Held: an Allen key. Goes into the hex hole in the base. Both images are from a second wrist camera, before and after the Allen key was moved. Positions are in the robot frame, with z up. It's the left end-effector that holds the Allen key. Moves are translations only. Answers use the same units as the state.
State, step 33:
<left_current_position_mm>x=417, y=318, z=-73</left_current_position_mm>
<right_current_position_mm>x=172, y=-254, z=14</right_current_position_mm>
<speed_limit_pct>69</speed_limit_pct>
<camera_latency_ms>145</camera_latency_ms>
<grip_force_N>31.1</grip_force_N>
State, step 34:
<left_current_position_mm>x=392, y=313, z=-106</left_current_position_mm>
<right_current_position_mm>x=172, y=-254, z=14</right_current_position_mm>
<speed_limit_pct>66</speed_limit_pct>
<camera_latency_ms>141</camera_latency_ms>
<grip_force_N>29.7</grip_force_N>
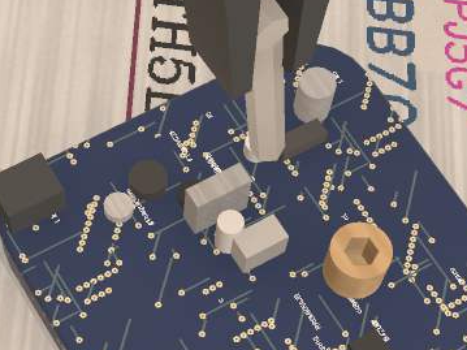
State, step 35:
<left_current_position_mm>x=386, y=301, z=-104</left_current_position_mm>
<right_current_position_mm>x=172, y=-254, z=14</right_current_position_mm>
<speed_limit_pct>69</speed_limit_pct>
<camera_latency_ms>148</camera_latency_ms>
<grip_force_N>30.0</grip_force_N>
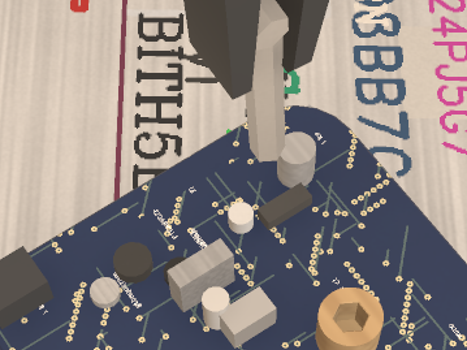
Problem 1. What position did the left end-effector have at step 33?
x=417, y=318, z=-73
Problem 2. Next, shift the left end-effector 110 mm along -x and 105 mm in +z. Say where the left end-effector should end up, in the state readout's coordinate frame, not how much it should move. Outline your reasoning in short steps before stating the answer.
Now at x=386, y=301, z=-104
Move by x=-110, y=0, z=105
x: 386 - 110 = 276
y: 301 + 0 = 301
z: -104 + 105 = 1
So: x=276, y=301, z=1
